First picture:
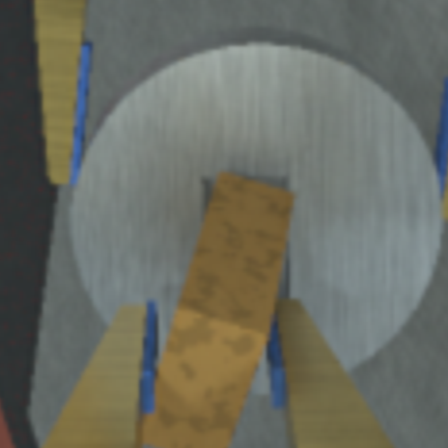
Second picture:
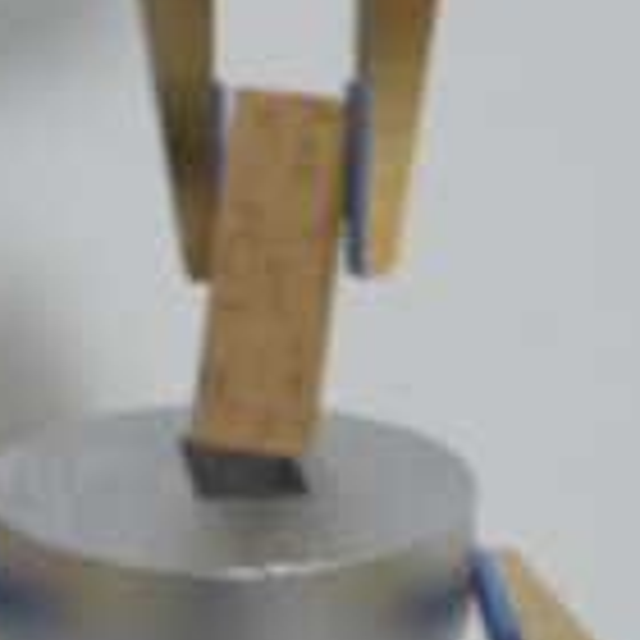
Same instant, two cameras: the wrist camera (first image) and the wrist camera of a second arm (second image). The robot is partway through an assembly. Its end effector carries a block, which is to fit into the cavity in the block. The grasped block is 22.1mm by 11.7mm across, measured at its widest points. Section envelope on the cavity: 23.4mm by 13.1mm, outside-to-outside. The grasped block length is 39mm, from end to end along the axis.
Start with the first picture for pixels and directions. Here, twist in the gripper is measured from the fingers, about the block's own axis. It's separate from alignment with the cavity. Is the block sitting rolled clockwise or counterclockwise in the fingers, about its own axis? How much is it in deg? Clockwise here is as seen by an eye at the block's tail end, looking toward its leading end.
clockwise, 17°
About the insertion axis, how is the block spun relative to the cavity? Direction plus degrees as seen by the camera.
CW 17°
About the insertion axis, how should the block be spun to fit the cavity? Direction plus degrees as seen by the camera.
CCW 17°
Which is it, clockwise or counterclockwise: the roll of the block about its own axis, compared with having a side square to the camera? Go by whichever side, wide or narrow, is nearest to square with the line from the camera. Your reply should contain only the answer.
clockwise
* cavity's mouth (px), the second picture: (240, 464)
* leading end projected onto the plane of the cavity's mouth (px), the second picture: (255, 469)
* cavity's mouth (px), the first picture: (246, 248)
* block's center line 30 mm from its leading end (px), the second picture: (289, 182)
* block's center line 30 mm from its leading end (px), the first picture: (210, 350)
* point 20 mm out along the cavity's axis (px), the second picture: (240, 298)
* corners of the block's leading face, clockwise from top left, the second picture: (188, 441), (222, 424), (315, 437), (293, 457)
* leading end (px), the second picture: (255, 439)
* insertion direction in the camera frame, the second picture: [0.00, 0.96, 0.27]
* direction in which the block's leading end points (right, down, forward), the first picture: [0.12, -0.41, 0.90]
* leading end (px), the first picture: (237, 242)
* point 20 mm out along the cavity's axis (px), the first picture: (251, 294)
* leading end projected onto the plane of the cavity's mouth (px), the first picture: (236, 235)
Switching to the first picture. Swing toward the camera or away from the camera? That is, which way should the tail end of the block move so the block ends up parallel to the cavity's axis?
toward
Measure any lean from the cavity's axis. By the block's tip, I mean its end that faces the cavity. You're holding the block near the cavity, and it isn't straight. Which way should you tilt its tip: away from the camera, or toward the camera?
away
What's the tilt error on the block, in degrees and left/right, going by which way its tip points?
10° right
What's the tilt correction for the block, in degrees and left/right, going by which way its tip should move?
10° left
